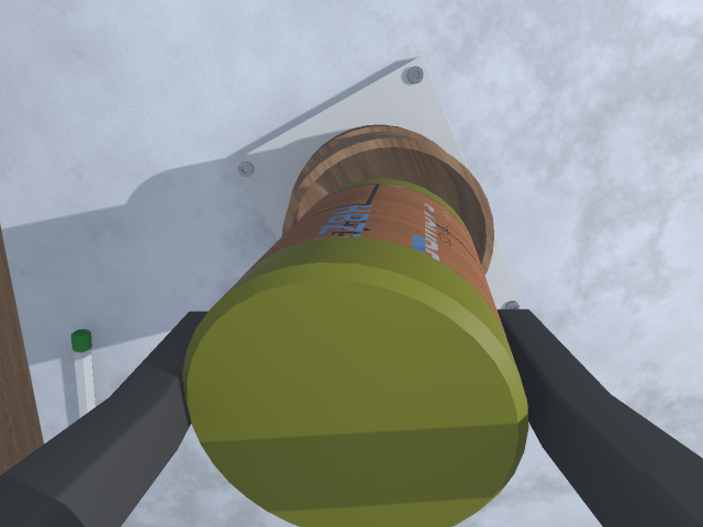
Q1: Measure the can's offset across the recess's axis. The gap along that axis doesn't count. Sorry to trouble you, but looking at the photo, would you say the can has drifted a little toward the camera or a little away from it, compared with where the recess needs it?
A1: away
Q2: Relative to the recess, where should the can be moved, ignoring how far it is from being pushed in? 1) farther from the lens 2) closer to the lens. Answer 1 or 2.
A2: 2
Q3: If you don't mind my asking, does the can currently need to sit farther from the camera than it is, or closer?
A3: closer
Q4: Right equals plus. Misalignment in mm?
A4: -4.1 mm
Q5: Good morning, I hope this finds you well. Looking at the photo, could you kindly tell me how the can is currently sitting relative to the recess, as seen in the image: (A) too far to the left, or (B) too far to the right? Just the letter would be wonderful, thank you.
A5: A
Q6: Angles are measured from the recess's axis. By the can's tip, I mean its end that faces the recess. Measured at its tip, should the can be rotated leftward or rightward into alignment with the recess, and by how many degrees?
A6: Leftward, 10°
